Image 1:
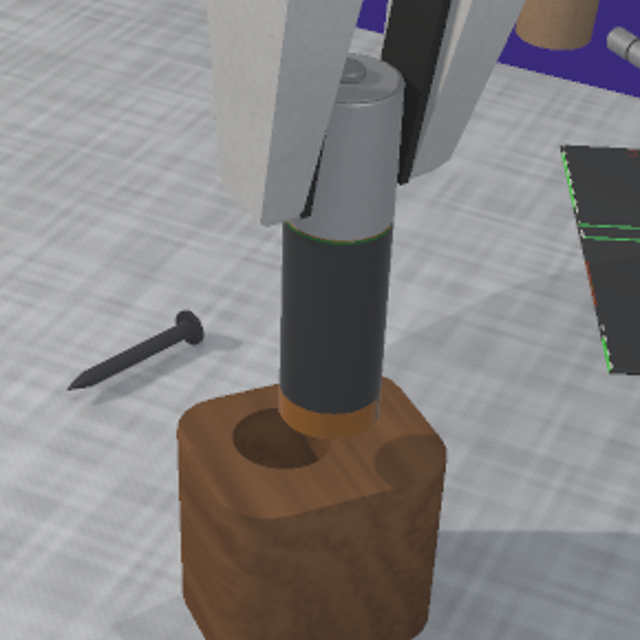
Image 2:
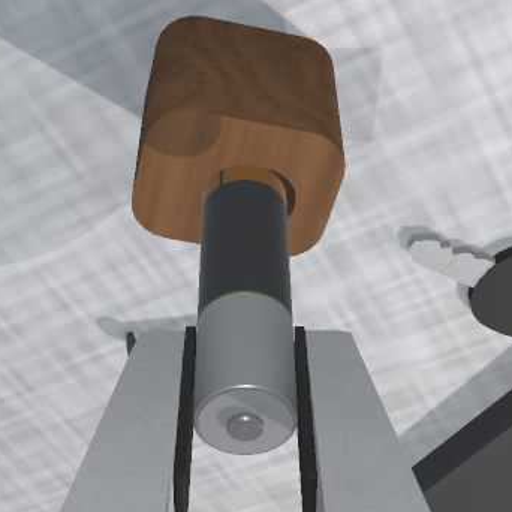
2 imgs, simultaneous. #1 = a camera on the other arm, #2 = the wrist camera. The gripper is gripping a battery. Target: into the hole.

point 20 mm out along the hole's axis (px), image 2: (256, 273)
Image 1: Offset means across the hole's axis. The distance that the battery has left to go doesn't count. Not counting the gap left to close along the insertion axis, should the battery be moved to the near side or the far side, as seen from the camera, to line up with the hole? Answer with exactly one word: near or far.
far
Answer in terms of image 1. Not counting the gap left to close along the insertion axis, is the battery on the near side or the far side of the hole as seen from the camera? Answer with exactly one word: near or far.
near
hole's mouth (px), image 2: (255, 199)
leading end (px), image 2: (244, 196)
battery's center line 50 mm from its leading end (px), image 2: (245, 423)
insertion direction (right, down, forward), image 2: [0.00, -0.60, 0.80]
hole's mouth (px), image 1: (282, 437)
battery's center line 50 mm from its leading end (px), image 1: (345, 75)
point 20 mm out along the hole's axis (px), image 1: (285, 324)
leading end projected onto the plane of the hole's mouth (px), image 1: (326, 460)
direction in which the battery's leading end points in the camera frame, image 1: [-0.08, 0.72, 0.68]
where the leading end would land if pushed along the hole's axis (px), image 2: (244, 164)
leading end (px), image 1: (329, 410)
